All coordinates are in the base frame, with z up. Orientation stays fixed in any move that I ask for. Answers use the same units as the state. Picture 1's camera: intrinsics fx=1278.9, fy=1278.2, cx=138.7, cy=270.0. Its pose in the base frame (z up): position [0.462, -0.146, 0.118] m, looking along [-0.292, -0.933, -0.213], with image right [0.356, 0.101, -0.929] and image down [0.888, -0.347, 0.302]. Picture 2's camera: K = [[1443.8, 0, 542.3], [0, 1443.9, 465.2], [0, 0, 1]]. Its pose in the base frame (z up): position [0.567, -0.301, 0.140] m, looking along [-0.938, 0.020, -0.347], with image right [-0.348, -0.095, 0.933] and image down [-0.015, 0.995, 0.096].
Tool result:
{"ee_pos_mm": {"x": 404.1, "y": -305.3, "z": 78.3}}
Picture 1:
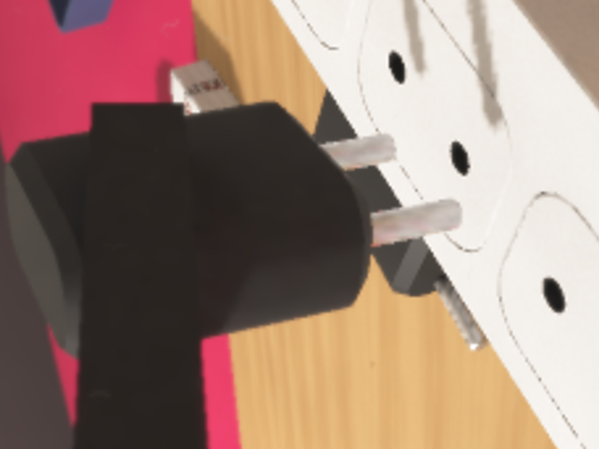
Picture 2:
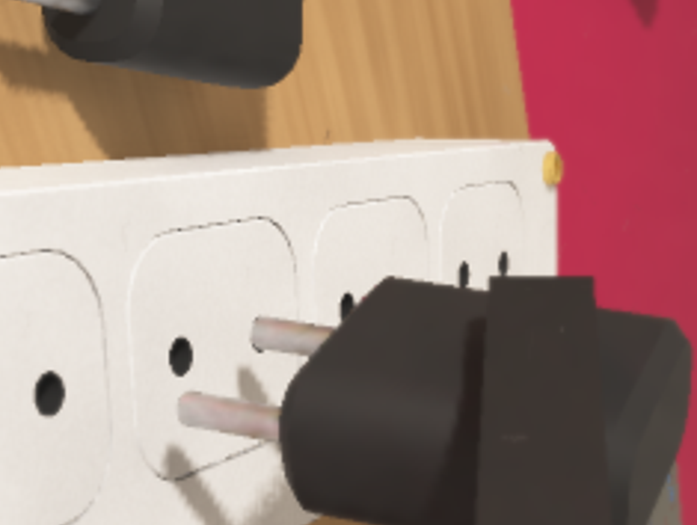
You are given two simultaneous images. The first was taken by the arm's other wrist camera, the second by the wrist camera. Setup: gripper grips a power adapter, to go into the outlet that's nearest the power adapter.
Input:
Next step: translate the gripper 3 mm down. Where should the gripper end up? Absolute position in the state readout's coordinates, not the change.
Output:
{"x": 404.1, "y": -305.3, "z": 75.3}
